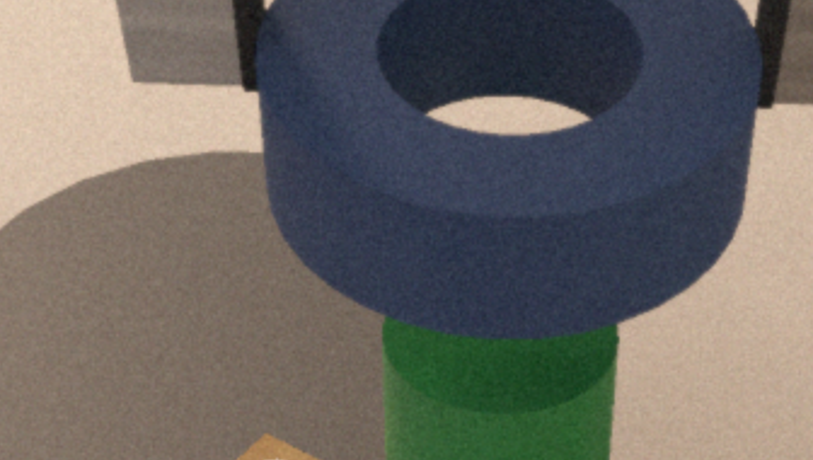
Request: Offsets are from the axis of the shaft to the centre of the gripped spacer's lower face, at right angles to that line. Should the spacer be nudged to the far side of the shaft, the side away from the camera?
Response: No

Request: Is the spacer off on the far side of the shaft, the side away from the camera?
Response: Yes

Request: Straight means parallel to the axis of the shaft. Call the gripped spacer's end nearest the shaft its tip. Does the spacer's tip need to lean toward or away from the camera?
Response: It needs to lean toward the camera.
